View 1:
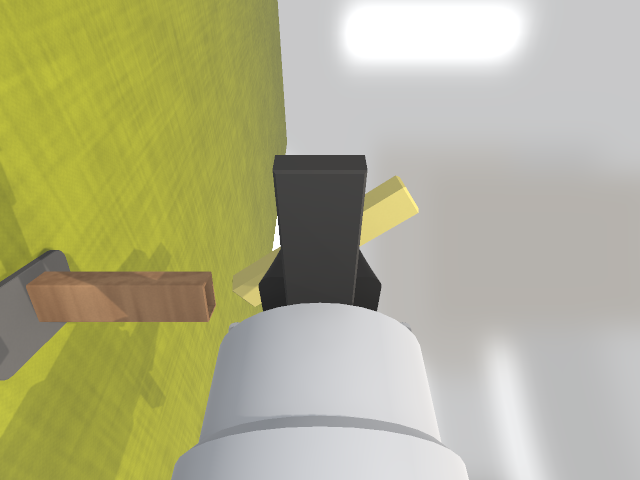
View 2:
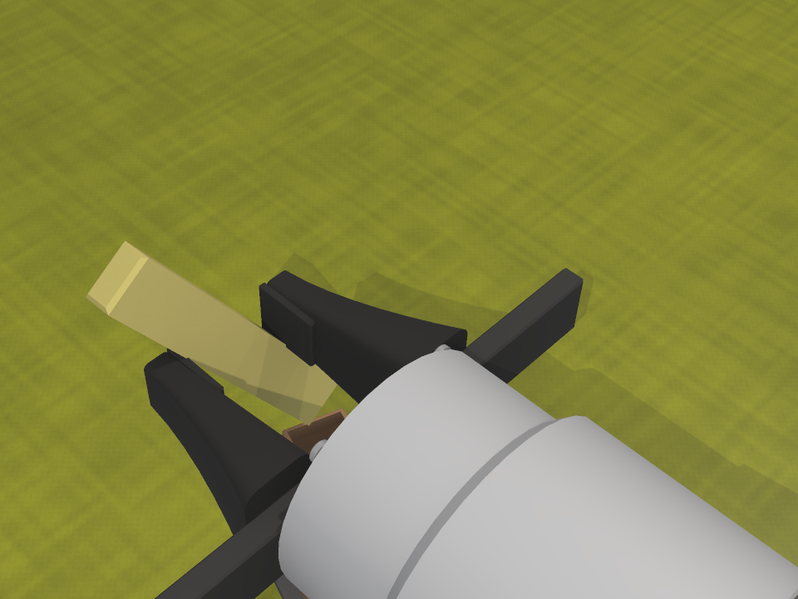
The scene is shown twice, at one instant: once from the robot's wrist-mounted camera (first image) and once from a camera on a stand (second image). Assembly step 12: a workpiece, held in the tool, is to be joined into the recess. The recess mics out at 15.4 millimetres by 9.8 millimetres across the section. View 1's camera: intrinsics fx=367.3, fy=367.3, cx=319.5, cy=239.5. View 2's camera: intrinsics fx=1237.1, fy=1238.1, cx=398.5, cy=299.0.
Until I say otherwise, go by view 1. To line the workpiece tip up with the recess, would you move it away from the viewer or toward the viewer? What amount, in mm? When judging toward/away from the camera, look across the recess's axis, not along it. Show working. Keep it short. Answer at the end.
View 1: tip at (242, 292), recess at (210, 296)
View 2: tip at (316, 395), recess at (321, 435)
Let g be the gap along the axis, d the offset away from view 1's camera, and s the offset downward in view 1
s ≈ -1.6 mm
In view 1 it looks 13.1 mm out along the axis: 0.96 g + 0.28 d = 13.1
In view 2 it looks 10.0 mm out along the axis: 0.6 g + 0.79 d - 0.13 s = 10.0
Solving: g = 12.9 mm, d = 2.6 mm
Final answer: 2.6 mm toward
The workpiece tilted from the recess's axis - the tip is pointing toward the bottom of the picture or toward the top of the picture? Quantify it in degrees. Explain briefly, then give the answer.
Tip at (242, 292)
50 mm back along its center line: (341, 233)
If it were straight, that would be at (359, 292)
The difference has a component of 55.6 px toward the top of the picture
At about 2.45 px/mm, that's 55.6 / 2.45 = 22.7 mm
Its back end leans asin(22.7 / 50) = 27° that way, so its tip points toward the bottom of the picture
Final answer: 27° down
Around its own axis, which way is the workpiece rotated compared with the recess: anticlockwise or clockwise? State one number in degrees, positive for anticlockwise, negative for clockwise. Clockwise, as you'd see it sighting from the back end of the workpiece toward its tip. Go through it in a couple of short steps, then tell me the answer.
Across its tip, its midline runs from (232, 285) to (251, 299)
Matched to the recess, that would run from (233, 282) to (251, 302)
So it's rolled about 19° anticlockwise
Final answer: 19
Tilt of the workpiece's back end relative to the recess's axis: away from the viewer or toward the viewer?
Toward
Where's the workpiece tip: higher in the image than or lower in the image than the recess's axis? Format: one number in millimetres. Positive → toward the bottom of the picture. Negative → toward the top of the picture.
-1.6
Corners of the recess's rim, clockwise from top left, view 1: (211, 274), (215, 304), (209, 318), (204, 286)
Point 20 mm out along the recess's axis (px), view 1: (258, 296)
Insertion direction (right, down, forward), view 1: [-1.00, 0.00, 0.00]
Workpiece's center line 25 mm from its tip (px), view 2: (262, 363)
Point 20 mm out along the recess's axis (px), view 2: (320, 386)
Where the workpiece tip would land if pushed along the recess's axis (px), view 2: (316, 426)
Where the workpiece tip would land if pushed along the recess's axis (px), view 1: (212, 292)
